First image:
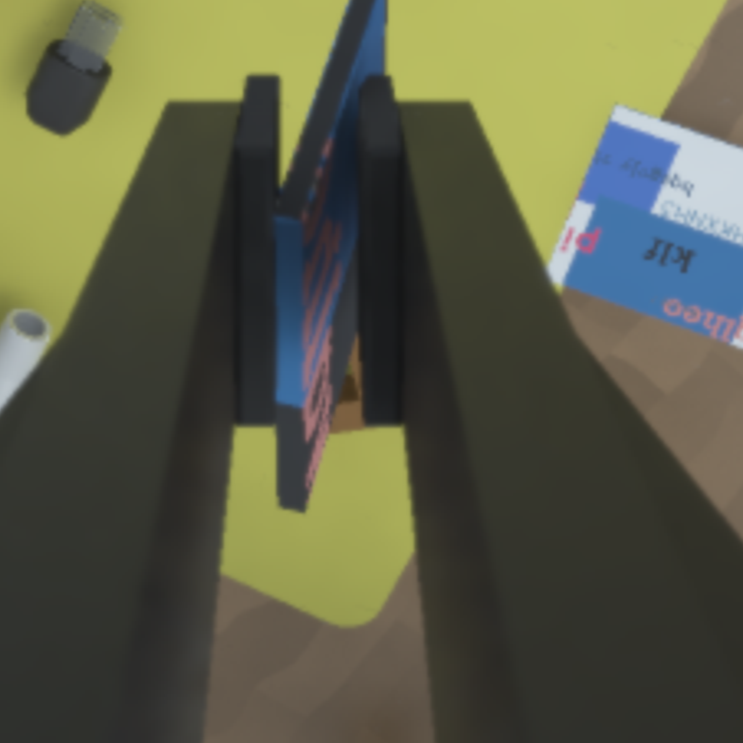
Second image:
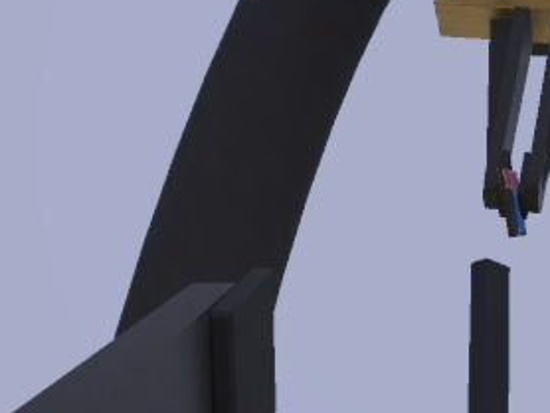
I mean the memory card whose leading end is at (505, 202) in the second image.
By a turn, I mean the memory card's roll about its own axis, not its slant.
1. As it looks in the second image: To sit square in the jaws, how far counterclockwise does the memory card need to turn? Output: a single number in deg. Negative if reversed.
-14.5
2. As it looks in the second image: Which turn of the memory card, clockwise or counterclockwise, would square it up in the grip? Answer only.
clockwise
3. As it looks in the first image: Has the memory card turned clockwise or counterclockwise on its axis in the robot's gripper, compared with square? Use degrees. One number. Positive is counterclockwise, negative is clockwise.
-14.5
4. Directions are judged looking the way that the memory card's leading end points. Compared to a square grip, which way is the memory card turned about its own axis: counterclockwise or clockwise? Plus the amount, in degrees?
clockwise, 14.5°
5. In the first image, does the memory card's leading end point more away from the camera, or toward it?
away
